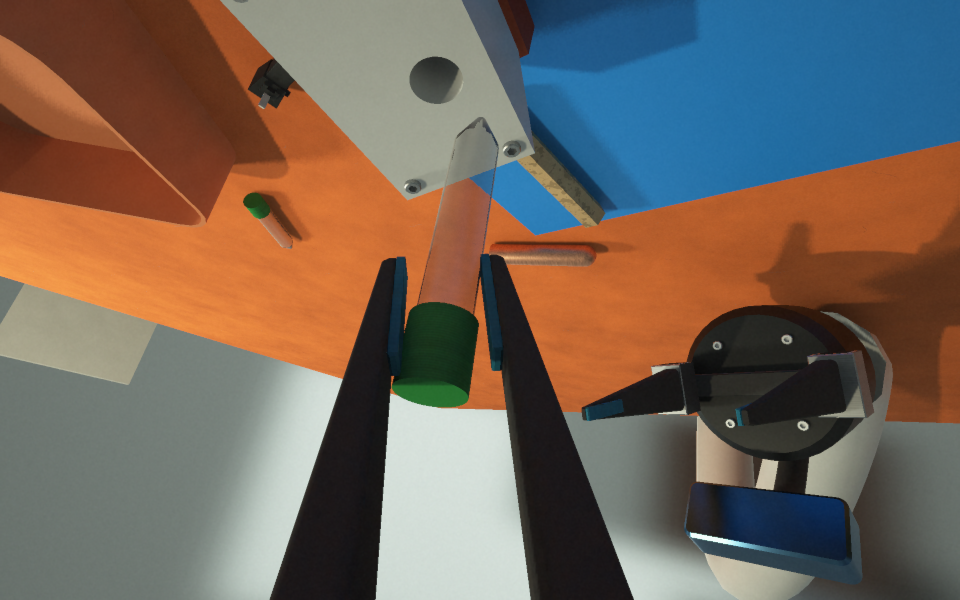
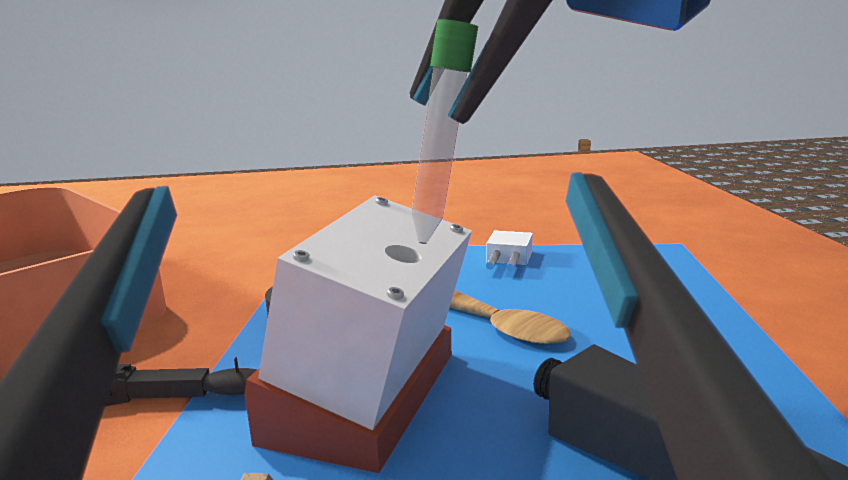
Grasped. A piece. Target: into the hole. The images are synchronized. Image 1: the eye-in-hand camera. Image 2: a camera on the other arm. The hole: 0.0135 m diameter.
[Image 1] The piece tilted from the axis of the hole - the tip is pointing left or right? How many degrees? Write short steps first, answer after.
Tip at (480, 121)
50 mm back along its center line: (450, 287)
If it were straight, that would be at (497, 298)
The difference has a component of 46.7 px left
At about 5.12 px/mm, that's 46.7 / 5.12 = 9.1 mm
Its rear end leans asin(9.1 / 50) = 10° that way, so its tip points right
=> right, 10 deg
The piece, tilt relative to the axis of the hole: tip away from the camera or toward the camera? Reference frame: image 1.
away
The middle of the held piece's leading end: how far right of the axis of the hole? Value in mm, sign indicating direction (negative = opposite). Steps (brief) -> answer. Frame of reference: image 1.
Tip at (480, 121), hole at (436, 81)
Gap along the axis ≈ 10.4 mm
Pushed straight in, it lands at (478, 93)
Its miss has a component of 41.1 px right
Scale that way ≈ 3.92 px/mm
Offset = 41.1 / 3.92 = 10.5 mm
=> 10.5
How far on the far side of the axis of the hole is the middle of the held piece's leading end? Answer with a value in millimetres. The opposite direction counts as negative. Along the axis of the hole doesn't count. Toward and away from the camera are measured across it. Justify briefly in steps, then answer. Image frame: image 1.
Image 1: tip at (480, 121), hole at (436, 81)
Image 2: tip at (422, 243), hole at (403, 253)
Let g be the gap along the axis, d the offset away from image 1's camera, and s the offset to the right in image 1
s ≈ 10.5 mm
In image 1 it looks 9.0 mm out along the axis: 0.6 g + 0.8 d - 0.05 s = 9.0
In image 2 it looks 5.2 mm out along the axis: 0.9 g - 0.33 d - 0.27 s = 5.2
Solving: g = 10.4 mm, d = 4.1 mm
=> 4.1
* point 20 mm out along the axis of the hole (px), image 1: (438, 139)
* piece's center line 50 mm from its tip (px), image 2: (446, 93)
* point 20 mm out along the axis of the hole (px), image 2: (415, 203)
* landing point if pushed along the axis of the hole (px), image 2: (415, 269)
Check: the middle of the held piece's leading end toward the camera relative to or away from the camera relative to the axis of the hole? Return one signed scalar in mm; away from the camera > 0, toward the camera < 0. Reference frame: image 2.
-9.7
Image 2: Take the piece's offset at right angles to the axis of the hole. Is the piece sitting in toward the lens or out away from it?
in
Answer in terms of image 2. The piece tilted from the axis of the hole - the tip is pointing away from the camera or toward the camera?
toward
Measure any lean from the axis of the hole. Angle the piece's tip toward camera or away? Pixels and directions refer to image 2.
away
